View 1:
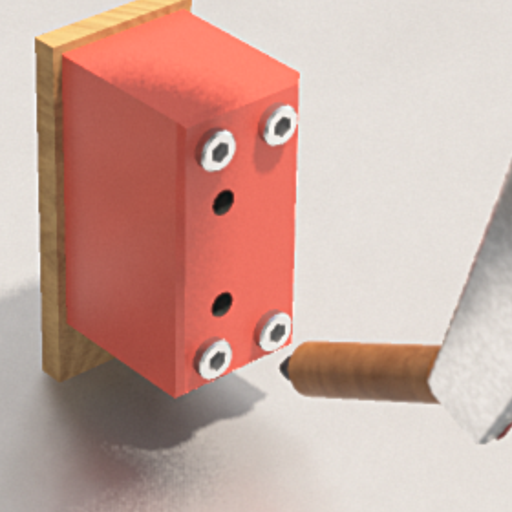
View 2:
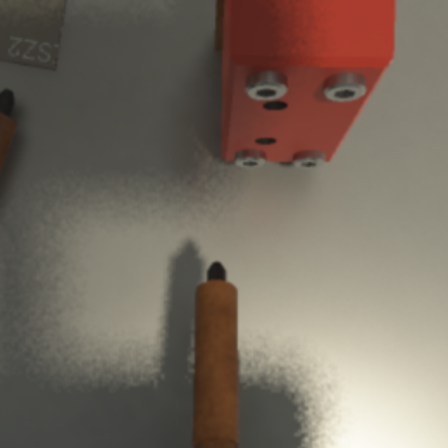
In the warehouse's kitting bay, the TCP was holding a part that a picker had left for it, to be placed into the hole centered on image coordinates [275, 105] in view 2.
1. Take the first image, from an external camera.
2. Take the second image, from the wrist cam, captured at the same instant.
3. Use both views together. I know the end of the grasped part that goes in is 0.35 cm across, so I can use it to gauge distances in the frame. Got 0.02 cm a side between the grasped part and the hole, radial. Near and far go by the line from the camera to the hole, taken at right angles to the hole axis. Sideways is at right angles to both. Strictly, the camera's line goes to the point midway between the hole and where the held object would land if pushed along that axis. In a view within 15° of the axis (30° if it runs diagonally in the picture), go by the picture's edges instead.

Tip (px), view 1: (284, 368)
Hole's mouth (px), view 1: (223, 202)
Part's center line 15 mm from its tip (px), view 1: (354, 371)
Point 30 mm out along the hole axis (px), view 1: (371, 292)
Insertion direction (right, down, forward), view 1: [-0.63, -0.38, 0.68]
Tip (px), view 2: (216, 264)
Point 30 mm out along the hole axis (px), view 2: (271, 297)
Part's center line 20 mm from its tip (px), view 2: (215, 366)
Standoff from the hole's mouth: 23.1 mm
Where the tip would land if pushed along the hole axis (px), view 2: (218, 130)
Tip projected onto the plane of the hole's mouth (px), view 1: (174, 295)
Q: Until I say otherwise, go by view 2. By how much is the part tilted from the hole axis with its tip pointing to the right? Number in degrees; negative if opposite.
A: -1
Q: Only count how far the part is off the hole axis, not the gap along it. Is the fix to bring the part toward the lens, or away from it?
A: Toward the lens, 11.3 mm.
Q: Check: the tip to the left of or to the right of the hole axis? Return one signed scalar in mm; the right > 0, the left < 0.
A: -9.3
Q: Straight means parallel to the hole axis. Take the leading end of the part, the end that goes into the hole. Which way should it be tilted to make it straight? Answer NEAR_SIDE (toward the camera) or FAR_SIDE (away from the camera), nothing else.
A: NEAR_SIDE
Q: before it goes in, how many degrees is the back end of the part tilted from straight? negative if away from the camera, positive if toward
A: +26°
